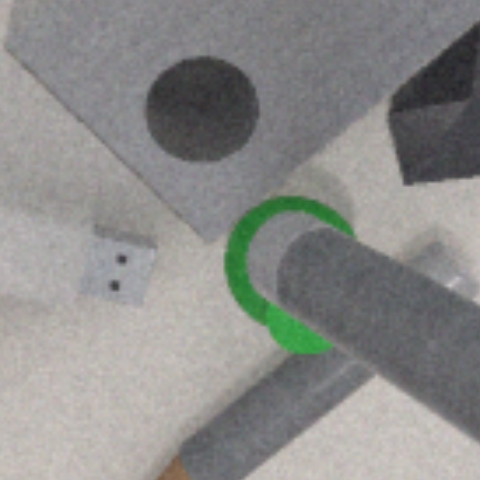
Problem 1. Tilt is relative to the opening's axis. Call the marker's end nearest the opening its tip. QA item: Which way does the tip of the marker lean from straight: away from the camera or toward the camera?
The tip leans 5° away from the camera.

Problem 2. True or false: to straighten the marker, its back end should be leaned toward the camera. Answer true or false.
false

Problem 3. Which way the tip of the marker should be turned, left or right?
It should be turned to the right.

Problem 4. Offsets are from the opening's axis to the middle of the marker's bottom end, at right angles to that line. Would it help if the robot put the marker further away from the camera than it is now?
No

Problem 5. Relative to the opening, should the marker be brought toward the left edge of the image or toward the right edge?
It should be brought toward the left edge.

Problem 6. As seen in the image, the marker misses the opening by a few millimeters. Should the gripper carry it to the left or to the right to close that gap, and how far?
To the left, 6 mm
